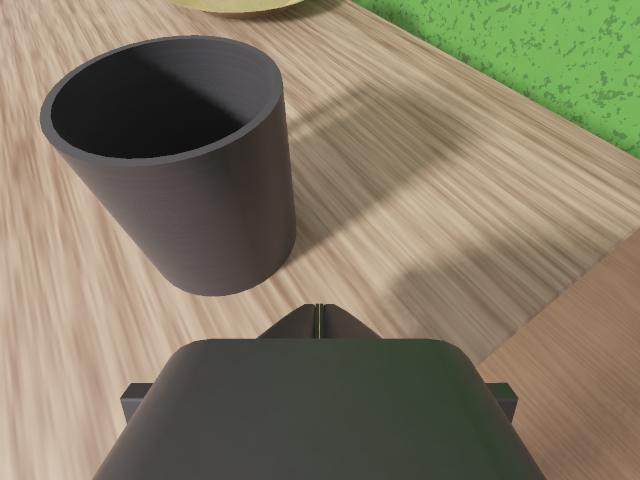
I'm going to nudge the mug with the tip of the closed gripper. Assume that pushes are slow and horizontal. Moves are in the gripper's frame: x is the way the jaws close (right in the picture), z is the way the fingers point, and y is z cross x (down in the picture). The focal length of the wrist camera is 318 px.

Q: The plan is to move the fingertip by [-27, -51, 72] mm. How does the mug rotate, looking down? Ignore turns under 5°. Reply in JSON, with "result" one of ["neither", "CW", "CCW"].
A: {"result": "CCW"}

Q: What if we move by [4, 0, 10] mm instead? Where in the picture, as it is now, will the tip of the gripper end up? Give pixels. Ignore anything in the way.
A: [327, 300]
